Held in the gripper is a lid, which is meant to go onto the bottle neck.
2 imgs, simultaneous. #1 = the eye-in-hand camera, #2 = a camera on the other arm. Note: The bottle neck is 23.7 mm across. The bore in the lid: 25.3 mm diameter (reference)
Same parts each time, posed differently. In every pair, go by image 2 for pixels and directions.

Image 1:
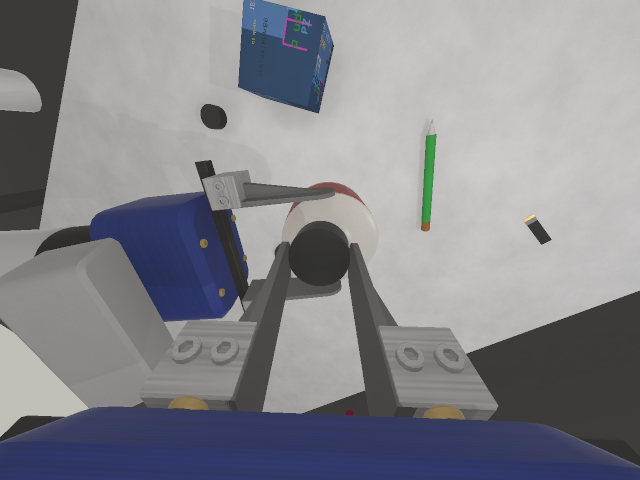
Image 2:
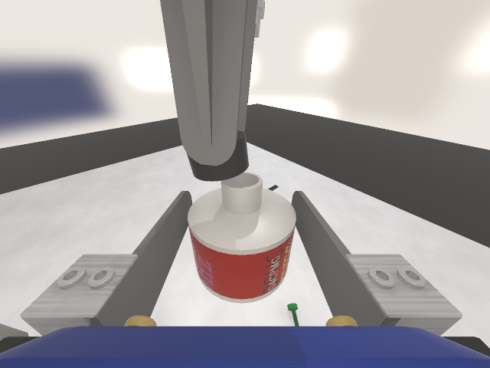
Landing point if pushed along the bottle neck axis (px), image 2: [222, 183]
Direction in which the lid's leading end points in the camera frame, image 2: [0.12, 0.86, 0.50]

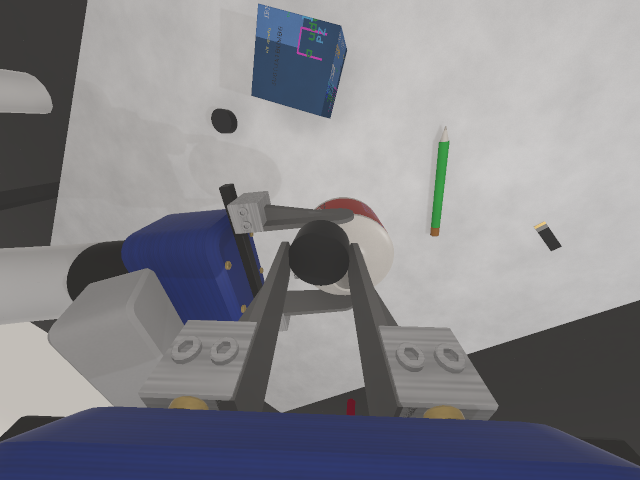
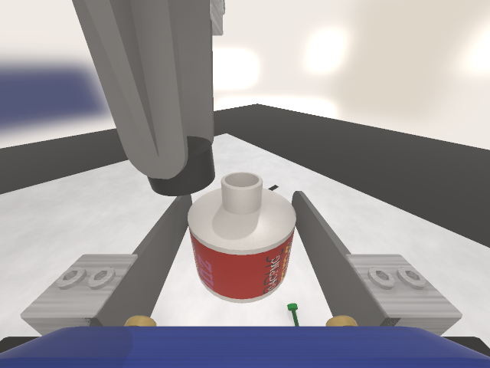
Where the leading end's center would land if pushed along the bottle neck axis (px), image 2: [186, 191]
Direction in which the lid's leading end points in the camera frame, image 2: [0.01, 0.84, 0.55]

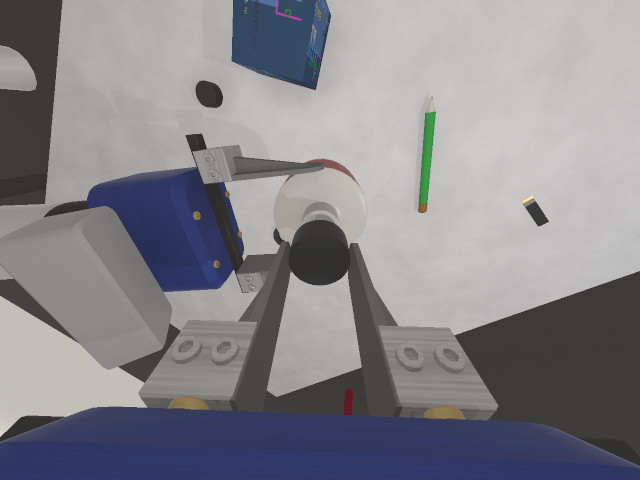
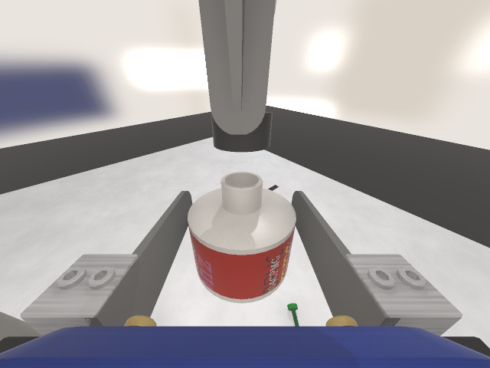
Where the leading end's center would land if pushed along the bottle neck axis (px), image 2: [241, 179]
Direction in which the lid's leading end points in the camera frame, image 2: [0.00, 0.90, 0.44]

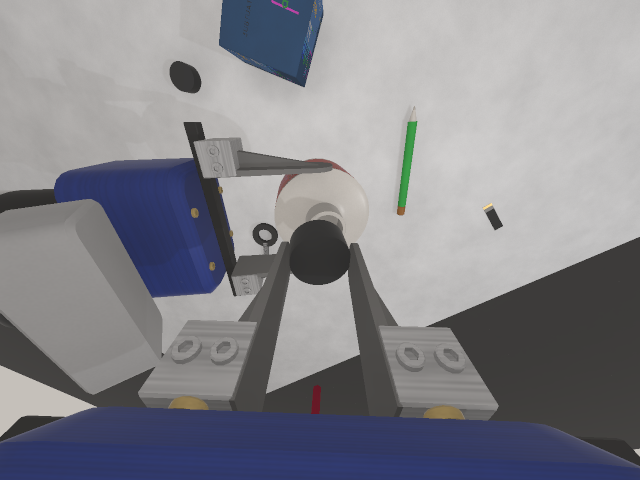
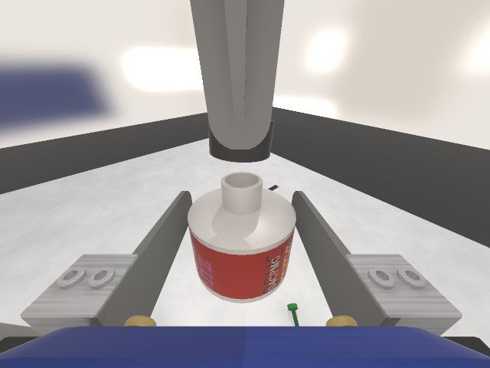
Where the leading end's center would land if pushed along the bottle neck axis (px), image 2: [240, 185]
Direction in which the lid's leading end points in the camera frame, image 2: [-0.05, 0.90, 0.44]
